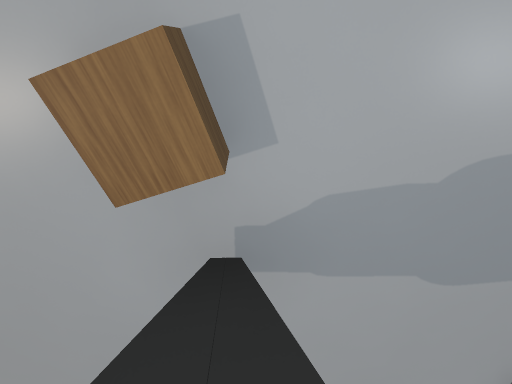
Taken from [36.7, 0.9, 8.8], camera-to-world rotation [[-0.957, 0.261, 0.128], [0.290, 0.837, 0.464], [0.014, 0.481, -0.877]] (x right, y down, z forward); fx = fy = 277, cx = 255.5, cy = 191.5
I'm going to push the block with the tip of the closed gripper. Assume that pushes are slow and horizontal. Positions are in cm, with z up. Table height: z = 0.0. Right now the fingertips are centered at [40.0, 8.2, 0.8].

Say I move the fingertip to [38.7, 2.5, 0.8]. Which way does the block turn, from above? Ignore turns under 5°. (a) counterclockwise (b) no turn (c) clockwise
a

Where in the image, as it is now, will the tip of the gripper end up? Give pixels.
[205, 124]

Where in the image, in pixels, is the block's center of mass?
[146, 121]

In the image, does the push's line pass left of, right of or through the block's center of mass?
Right of it
